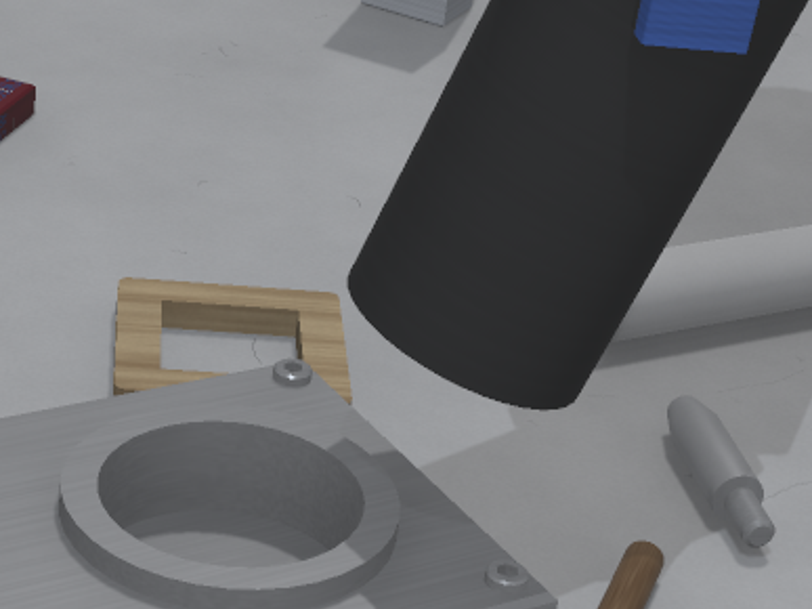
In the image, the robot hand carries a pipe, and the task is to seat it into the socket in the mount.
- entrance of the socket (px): (231, 490)
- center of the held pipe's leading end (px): (464, 332)
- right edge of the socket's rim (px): (364, 508)
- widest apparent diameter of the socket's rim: 267 px
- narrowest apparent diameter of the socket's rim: 143 px
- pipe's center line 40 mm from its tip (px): (596, 92)
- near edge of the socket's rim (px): (216, 565)
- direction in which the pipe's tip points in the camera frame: [-0.43, 0.80, 0.42]
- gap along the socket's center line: 21.3 mm
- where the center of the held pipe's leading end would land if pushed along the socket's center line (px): (444, 458)
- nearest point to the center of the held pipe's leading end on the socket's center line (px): (245, 360)
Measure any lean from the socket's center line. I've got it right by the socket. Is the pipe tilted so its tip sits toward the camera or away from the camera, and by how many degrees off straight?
Tip toward the camera, 4°
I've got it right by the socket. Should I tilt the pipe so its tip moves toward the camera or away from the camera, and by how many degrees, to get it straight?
Tip away from the camera, 4°
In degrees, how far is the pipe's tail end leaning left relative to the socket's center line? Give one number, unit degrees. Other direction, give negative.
-19
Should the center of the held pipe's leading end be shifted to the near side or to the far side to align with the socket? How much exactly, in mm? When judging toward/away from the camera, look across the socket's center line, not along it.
near side, 16.6 mm
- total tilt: 19°
